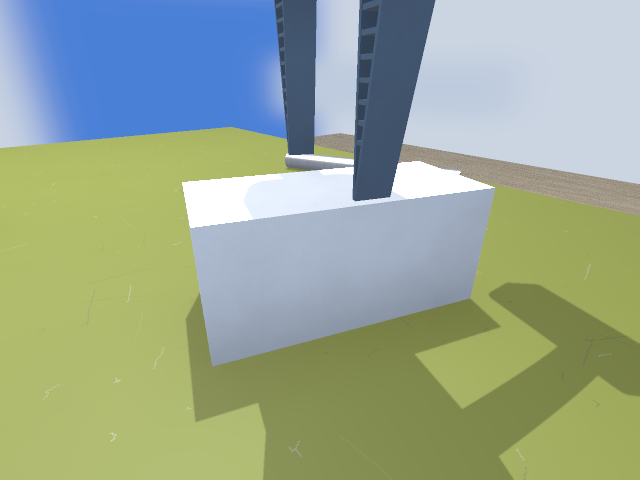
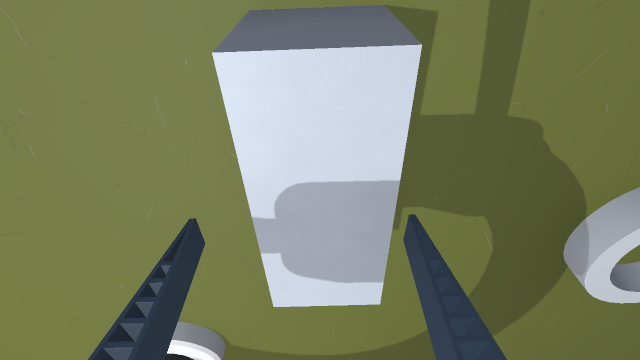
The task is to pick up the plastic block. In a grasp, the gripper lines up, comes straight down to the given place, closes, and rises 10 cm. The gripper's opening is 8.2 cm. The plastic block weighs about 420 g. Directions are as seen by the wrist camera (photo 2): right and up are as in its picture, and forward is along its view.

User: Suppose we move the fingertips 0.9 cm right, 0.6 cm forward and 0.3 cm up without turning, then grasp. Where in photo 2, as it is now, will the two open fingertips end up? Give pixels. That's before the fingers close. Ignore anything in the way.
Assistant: (228, 221) and (424, 217)

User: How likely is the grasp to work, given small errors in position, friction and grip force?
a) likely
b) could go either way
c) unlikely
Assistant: b
